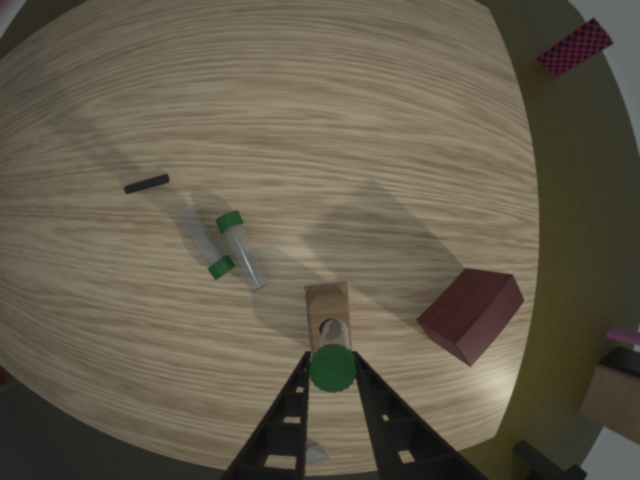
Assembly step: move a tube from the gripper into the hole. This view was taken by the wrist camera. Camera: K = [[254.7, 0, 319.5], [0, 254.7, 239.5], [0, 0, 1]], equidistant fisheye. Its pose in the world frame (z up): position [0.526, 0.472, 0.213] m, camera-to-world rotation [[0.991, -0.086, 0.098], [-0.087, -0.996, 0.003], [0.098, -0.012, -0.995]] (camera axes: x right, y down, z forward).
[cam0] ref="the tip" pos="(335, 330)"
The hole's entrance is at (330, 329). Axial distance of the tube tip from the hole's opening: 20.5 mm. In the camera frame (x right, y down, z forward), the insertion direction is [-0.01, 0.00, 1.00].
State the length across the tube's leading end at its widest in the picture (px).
22

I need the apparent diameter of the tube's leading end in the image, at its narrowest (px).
21

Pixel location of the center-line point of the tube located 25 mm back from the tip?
(334, 342)

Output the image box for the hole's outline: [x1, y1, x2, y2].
[319, 319, 342, 340]

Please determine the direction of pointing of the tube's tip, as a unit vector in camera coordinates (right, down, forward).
[0.07, 0.05, 1.00]

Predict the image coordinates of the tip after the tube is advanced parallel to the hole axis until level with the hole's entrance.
(333, 321)

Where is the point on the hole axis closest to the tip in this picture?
(332, 339)

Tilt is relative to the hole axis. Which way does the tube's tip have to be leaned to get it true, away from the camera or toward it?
Toward

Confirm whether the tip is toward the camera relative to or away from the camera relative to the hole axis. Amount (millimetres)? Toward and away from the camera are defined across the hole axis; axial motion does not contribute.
6 mm toward

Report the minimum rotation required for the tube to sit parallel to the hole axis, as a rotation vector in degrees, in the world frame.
[3, 5, 0]

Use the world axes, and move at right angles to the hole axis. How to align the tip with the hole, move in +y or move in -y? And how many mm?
7 mm -y

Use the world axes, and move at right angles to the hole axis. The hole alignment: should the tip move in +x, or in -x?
-x

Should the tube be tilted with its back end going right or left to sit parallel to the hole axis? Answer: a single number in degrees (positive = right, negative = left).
4
